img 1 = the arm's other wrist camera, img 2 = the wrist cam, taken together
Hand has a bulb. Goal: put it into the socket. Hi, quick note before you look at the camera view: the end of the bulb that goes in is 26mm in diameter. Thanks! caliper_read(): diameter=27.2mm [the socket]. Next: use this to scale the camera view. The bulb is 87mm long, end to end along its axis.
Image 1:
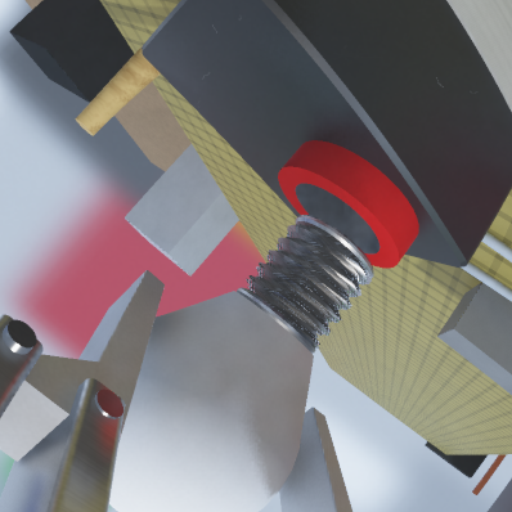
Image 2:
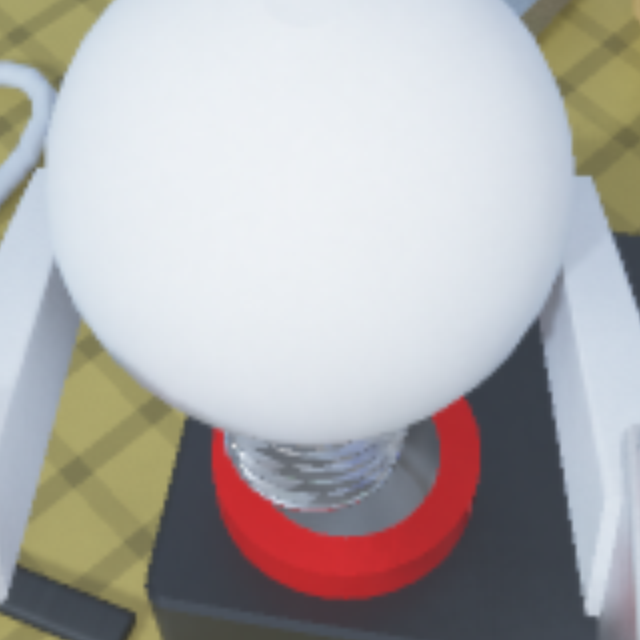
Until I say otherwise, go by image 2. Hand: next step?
Move the bulb 4.5 mm right. Then slide it straight in.
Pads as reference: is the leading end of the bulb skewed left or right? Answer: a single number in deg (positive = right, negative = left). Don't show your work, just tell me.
0
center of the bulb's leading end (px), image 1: [336, 245]
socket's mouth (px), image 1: [336, 219]
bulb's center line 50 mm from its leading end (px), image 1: [210, 397]
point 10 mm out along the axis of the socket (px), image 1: [313, 249]
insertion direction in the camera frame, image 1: [0.65, -0.75, 0.14]
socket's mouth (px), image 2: [346, 450]
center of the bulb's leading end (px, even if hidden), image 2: [315, 433]
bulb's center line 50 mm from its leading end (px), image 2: [310, 228]
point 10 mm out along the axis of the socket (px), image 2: [347, 418]
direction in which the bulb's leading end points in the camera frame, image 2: [0.03, 0.55, 0.84]
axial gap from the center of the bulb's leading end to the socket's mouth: 4.9 mm
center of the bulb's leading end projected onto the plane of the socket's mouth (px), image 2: [315, 449]
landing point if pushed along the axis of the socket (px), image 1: [347, 231]
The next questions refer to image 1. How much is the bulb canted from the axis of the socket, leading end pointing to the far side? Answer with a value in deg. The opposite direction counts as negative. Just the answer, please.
0
